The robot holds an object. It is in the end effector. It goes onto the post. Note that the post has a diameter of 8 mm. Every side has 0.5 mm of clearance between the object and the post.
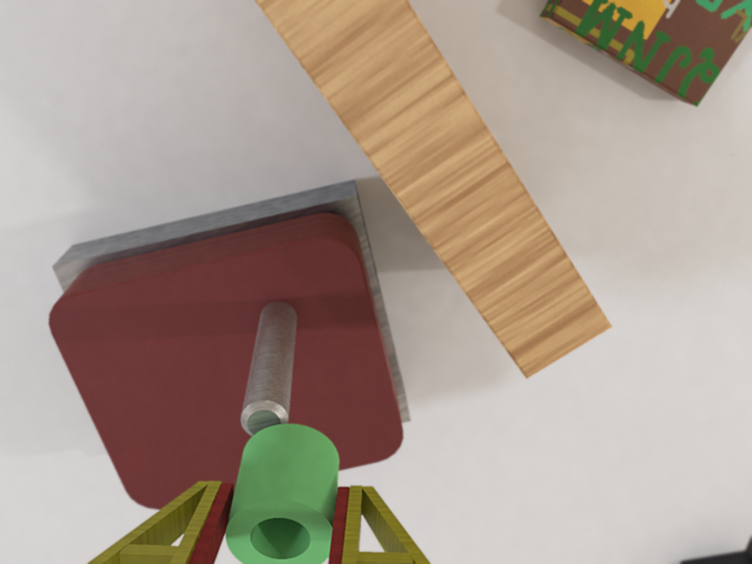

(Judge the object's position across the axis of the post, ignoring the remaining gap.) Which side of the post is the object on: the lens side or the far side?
the far side
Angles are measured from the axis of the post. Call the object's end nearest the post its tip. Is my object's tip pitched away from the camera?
No.
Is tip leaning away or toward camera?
toward
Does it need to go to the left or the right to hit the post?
left
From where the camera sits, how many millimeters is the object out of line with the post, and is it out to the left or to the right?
5.1 mm, to the right
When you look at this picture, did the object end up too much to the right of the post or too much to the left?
right
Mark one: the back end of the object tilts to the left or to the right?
left
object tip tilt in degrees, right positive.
2
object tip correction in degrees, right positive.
-2
